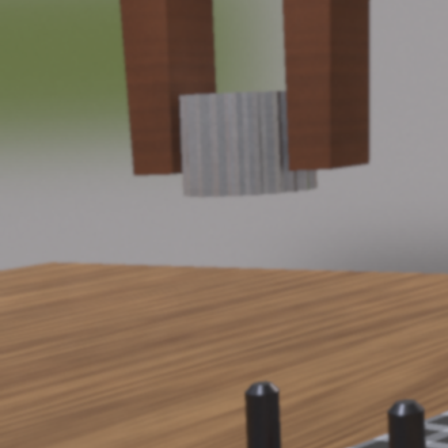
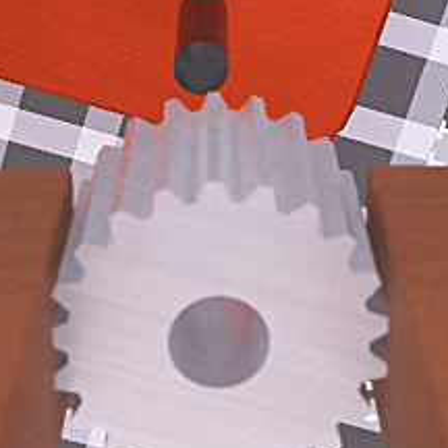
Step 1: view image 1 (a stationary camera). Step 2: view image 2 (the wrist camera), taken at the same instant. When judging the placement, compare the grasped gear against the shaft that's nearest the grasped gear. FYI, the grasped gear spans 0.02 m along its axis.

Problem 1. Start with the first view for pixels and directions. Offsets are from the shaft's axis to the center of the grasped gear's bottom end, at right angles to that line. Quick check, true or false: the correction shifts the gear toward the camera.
True

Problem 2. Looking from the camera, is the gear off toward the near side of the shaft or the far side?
Far side

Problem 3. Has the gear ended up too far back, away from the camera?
Yes
